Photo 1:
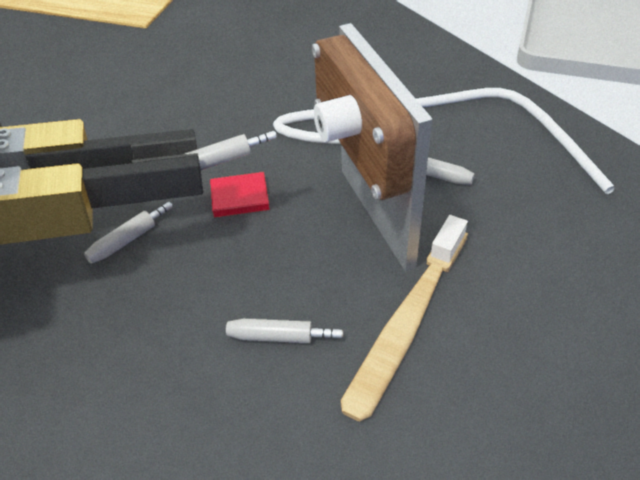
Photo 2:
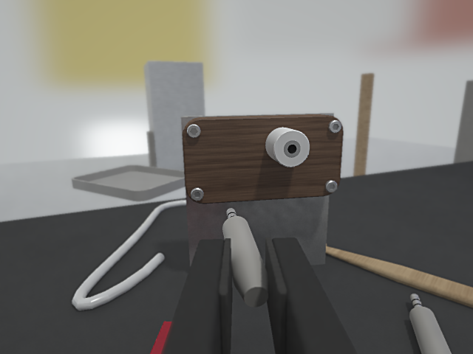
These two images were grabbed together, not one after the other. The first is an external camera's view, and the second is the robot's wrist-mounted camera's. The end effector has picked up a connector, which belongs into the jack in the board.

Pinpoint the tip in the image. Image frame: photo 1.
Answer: x=275, y=134
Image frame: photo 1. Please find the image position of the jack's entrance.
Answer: x=320, y=123
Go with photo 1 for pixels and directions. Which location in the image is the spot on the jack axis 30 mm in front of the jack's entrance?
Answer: x=251, y=142
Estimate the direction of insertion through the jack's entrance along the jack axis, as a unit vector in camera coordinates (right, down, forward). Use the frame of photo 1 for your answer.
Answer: [0.93, -0.29, 0.22]
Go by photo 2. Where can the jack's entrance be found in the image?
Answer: x=292, y=149
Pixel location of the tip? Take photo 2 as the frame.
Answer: x=230, y=211
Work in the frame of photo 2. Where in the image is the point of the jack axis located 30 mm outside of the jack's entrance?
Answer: x=320, y=161
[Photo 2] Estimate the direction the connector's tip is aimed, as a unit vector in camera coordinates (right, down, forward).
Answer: [-0.14, -0.32, 0.94]
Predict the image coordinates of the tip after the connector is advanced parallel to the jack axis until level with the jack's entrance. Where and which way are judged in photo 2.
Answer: x=227, y=202
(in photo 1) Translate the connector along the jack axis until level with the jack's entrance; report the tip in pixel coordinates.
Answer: x=300, y=128
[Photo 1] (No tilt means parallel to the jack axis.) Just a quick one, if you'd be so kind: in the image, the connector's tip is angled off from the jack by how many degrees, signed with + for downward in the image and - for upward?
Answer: -3°
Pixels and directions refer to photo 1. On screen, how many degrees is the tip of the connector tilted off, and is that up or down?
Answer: 3°, up
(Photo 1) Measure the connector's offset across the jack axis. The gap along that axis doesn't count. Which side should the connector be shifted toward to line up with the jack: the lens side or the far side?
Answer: the lens side
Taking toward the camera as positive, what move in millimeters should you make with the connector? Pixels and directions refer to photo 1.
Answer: 36.0 mm
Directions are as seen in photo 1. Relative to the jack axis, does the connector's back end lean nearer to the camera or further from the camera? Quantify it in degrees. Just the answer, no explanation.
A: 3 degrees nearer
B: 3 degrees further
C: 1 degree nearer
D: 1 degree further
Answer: B
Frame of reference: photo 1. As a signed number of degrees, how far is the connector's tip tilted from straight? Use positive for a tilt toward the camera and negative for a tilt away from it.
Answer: +3°
